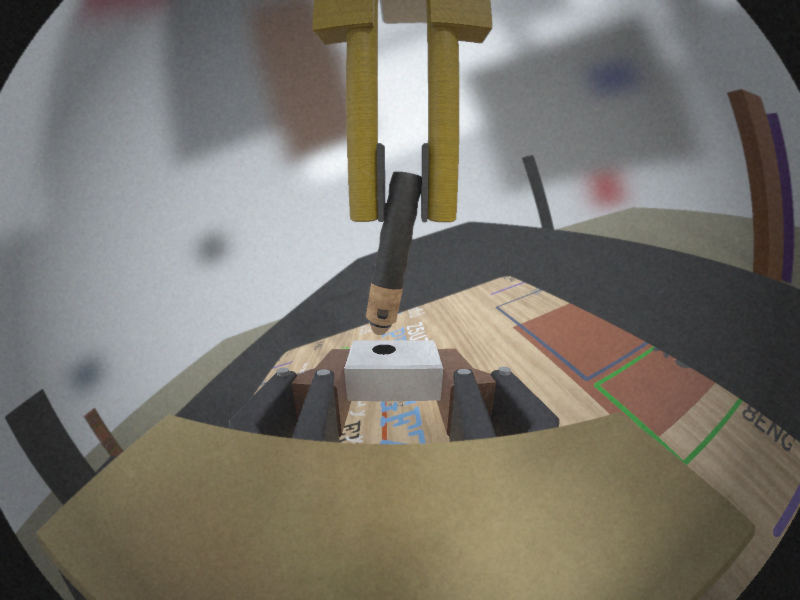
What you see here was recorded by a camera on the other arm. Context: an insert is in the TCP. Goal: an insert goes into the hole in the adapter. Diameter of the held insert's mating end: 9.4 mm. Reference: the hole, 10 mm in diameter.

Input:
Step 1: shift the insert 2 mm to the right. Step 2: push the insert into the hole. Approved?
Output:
No. Tilt the insert's back end 10° to the left, pivoting on its tip. Then make that move, and push it straight in.
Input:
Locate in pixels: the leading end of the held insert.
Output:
[378, 332]
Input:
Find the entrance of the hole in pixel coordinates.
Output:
[384, 349]
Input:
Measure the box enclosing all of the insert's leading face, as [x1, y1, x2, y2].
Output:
[372, 330, 384, 335]
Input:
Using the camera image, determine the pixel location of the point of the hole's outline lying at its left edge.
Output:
[372, 349]
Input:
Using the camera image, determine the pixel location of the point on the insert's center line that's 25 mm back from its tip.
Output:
[389, 273]
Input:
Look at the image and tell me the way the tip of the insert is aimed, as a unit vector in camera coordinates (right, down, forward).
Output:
[-0.18, 0.94, 0.27]
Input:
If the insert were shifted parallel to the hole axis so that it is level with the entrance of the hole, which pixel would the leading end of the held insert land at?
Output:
[379, 349]
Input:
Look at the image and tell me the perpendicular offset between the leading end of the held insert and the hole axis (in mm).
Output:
2
